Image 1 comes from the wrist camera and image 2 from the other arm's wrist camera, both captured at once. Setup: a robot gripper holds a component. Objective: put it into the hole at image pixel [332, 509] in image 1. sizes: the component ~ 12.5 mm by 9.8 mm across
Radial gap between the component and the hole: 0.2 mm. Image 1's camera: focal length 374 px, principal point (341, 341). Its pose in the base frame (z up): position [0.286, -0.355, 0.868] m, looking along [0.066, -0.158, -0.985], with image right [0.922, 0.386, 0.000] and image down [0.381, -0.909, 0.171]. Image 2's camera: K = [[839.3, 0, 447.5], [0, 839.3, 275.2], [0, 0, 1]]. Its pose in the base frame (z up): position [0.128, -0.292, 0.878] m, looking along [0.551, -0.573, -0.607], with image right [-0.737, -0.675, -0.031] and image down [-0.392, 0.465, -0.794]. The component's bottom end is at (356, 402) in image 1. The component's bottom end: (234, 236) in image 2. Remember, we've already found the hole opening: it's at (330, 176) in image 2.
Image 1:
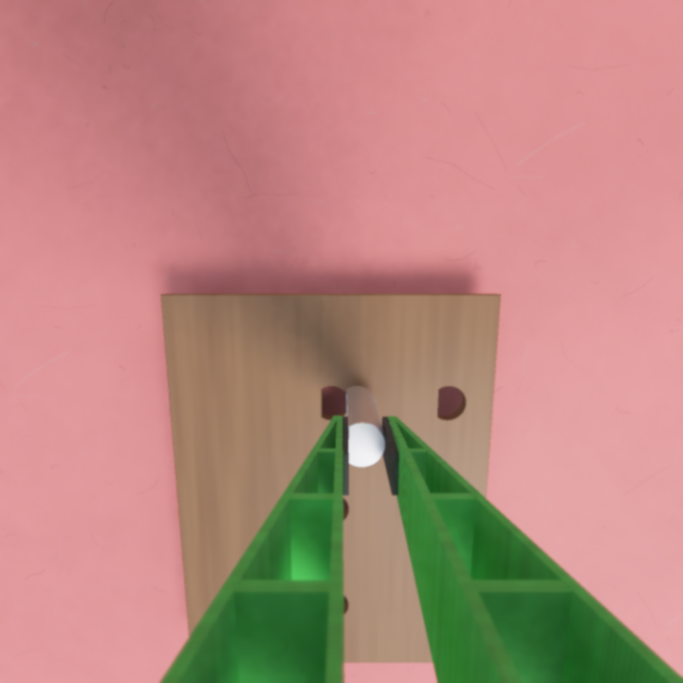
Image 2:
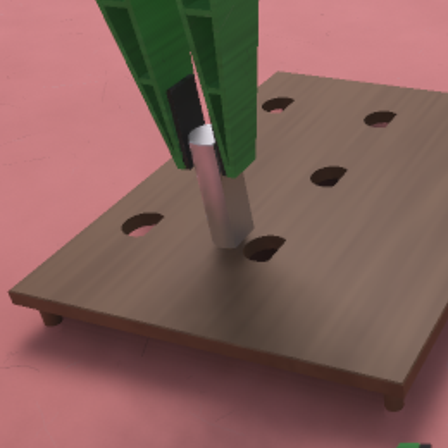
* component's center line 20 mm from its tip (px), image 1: (359, 426)
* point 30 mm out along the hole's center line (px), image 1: (329, 571)
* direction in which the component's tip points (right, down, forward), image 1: [0.00, -0.18, 0.98]
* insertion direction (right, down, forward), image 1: [0.00, -0.17, 0.99]
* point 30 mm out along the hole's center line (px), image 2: (318, 89)
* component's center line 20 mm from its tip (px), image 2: (221, 175)
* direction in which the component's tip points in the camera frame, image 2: [0.03, 0.80, 0.60]
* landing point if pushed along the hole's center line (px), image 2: (236, 245)
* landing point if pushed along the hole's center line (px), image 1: (356, 400)

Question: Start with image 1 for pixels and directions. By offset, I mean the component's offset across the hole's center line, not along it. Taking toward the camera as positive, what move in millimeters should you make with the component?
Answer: -43 mm

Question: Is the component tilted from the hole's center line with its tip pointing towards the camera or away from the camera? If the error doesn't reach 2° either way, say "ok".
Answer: ok

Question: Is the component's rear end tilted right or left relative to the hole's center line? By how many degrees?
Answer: 0°

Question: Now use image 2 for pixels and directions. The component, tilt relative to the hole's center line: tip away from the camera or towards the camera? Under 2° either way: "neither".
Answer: neither

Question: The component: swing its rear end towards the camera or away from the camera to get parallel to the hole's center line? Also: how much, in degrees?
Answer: 0°

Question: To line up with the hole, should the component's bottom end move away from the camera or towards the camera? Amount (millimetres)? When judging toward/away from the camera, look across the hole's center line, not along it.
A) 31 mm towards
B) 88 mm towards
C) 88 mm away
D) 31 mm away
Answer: D

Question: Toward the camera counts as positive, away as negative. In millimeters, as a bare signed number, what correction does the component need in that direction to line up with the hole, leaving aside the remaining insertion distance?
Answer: -31
